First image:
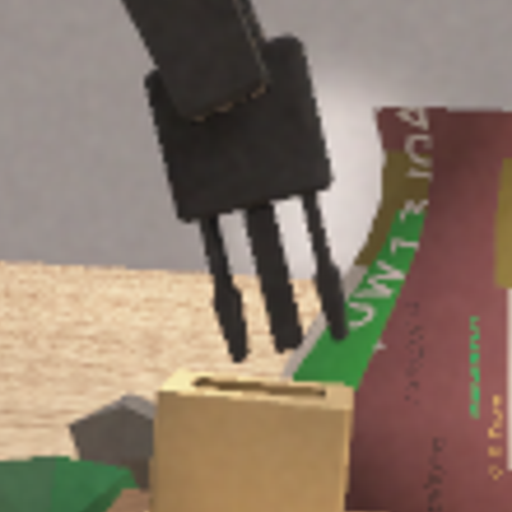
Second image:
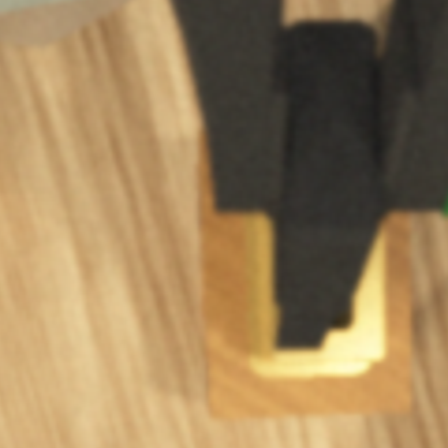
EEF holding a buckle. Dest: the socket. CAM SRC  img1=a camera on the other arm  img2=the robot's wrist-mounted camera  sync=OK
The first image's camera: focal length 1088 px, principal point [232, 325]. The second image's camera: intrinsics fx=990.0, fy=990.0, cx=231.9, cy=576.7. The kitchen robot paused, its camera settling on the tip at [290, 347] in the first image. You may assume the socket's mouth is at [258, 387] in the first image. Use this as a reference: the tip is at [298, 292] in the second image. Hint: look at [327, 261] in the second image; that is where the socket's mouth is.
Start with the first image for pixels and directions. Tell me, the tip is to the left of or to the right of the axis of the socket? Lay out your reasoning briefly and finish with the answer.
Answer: Tip at [290, 347], socket at [258, 387]
Gap along the axis ≈ 7.7 mm
Pushed straight in, it lands at [287, 397]
Its miss has a component of 29.2 px to the right
Scale that way ≈ 6.47 px/mm
Offset = 29.2 / 6.47 = 4.5 mm
Answer: Right

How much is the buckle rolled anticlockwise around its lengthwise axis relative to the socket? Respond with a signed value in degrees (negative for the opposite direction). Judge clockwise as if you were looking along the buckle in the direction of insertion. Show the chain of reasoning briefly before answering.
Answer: Across its tip, its midline runs from [235, 359] to [347, 336]
Matched to the socket, that would run from [235, 359] to [347, 335]
So it's rolled about 2° clockwise
Answer: -2

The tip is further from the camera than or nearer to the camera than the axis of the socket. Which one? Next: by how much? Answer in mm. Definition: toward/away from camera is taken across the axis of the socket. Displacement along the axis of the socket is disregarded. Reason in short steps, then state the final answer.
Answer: Tip at [290, 347], socket at [258, 387]
Gap along the axis ≈ 7.7 mm
Pushed straight in, it lands at [287, 397]
Its miss has a component of 7.6 px nearer to the camera
Scale that way ≈ 1.36 px/mm
Offset = 7.6 / 1.36 = 5.6 mm
Answer: Nearer, 5.6 mm

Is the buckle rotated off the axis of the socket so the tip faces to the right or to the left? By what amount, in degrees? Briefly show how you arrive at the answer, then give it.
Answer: Tip at [290, 347]
30 mm back along its center line: [244, 152]
If it were straight, that would be at [306, 146]
The difference has a component of 60.9 px to the left
At about 6.8 px/mm, that's 60.9 / 6.8 = 9.0 mm
Its rear end leans asin(9.0 / 30) = 17° that way, so its tip points to the right
Answer: Right, 17 degrees

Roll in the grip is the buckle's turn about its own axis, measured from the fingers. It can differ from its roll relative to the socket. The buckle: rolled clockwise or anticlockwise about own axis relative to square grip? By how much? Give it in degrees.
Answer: 0 degrees
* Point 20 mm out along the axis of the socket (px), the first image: [267, 261]
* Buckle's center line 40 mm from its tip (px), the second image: [328, 147]
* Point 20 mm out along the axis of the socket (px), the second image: [347, 245]
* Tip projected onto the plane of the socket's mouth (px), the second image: [292, 296]

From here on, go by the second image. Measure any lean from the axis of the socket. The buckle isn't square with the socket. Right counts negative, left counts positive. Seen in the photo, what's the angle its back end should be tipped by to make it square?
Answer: -2°

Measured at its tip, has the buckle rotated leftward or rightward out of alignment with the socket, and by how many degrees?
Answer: Rightward, 2°
